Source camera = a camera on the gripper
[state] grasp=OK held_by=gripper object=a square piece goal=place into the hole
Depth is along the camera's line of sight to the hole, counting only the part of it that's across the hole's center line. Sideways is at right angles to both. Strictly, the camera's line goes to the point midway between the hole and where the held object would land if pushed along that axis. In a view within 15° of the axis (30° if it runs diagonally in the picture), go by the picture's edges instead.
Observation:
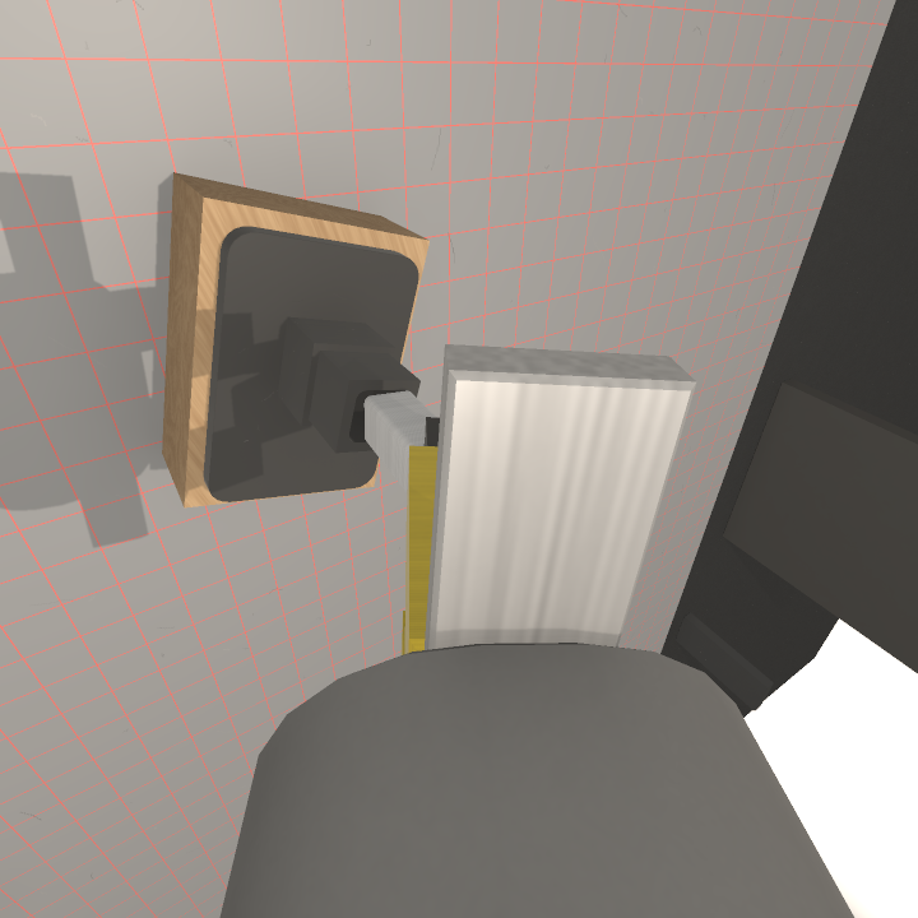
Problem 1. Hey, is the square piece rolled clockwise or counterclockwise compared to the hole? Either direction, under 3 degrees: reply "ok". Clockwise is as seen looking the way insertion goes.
Counterclockwise

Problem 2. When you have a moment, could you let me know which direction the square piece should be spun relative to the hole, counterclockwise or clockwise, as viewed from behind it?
Clockwise

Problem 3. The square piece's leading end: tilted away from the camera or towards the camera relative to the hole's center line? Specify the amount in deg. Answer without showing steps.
6.2 degrees away

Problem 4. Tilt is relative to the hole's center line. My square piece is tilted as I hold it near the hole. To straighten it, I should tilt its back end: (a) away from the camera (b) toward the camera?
a

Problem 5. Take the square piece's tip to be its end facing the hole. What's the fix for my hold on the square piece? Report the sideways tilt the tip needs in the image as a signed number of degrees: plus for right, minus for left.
-1.9°

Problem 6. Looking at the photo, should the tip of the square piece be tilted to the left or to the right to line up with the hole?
To the left.

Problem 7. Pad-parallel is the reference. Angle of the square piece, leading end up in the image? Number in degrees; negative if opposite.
-0.1

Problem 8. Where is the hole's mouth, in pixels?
(378, 416)

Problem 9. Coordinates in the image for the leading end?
(388, 416)

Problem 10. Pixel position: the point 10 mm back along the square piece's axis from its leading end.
(402, 432)

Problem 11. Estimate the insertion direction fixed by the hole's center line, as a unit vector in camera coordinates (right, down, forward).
[-0.56, -0.50, 0.66]

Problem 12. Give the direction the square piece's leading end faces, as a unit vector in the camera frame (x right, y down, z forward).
[-0.48, -0.47, 0.74]

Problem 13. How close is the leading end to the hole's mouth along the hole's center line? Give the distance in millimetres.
2.1 mm

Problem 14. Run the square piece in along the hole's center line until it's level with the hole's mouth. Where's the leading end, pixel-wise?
(385, 413)

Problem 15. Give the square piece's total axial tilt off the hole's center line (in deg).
6.4
